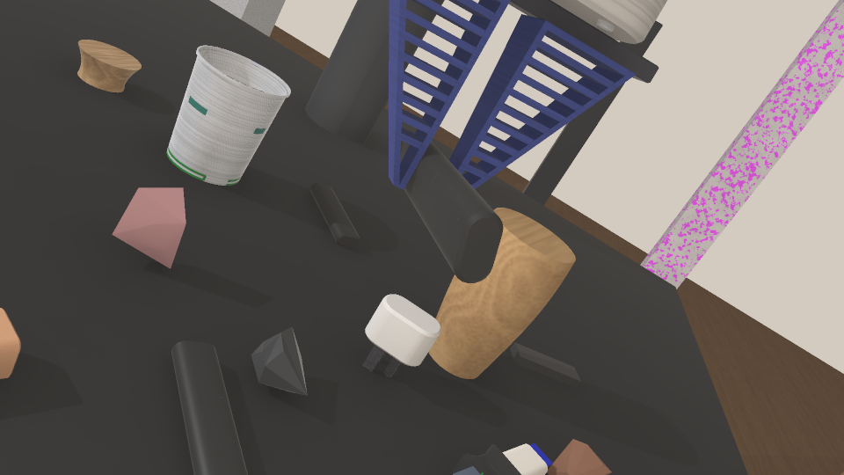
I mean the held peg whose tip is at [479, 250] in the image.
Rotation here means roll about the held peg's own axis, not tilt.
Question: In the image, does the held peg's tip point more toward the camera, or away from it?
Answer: toward
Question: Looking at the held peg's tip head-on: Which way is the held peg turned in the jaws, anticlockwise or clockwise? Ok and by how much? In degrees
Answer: 15° anticlockwise
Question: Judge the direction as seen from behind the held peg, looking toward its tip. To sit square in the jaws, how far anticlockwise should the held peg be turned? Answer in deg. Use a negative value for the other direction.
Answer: 15
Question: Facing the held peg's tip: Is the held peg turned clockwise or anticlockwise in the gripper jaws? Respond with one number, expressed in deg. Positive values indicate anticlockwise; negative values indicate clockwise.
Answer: 15
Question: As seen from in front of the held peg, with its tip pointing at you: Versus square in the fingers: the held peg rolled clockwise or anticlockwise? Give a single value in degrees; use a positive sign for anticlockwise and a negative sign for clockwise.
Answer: 15
